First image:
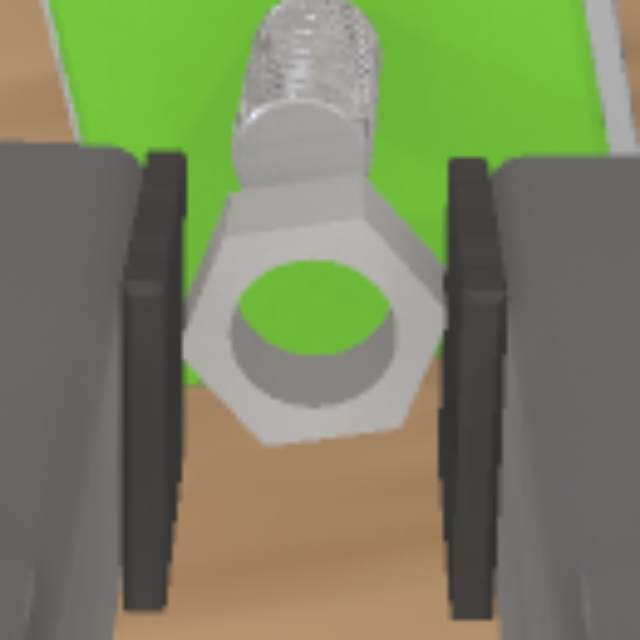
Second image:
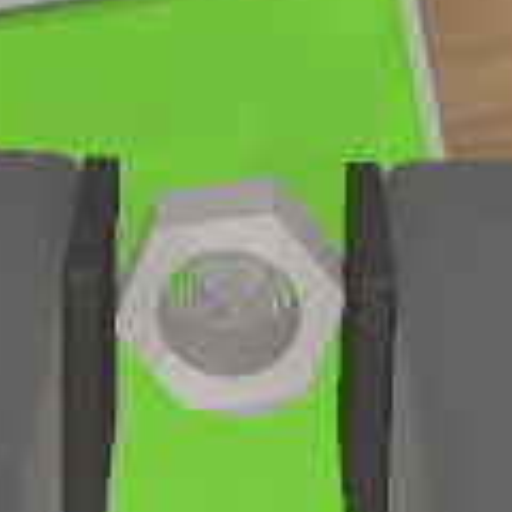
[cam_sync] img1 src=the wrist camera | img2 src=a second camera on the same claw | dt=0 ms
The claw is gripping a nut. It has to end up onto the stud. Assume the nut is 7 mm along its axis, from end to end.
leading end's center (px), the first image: (314, 284)
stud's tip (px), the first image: (301, 160)
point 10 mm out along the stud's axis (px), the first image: (288, 246)
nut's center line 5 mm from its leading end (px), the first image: (313, 320)
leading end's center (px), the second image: (230, 270)
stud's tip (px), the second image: (241, 367)
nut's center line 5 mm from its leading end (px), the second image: (229, 302)
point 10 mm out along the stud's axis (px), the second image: (249, 421)
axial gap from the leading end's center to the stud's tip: 1.3 mm
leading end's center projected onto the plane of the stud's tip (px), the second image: (229, 264)
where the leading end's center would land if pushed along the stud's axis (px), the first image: (315, 273)
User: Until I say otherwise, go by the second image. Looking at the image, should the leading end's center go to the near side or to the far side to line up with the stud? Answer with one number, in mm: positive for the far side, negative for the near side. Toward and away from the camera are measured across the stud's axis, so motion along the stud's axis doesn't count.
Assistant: 7.3
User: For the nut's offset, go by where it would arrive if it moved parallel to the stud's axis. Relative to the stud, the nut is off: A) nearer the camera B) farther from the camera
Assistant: A
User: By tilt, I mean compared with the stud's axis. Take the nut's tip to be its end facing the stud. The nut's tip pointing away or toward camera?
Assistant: toward
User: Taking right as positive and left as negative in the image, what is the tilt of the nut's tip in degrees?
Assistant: 4°
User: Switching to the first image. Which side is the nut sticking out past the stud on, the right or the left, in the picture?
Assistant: right
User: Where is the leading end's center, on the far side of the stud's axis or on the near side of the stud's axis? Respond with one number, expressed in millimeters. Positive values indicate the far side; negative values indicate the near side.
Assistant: 7.1
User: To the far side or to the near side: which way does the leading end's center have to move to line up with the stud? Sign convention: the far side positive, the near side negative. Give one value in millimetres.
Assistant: -7.1
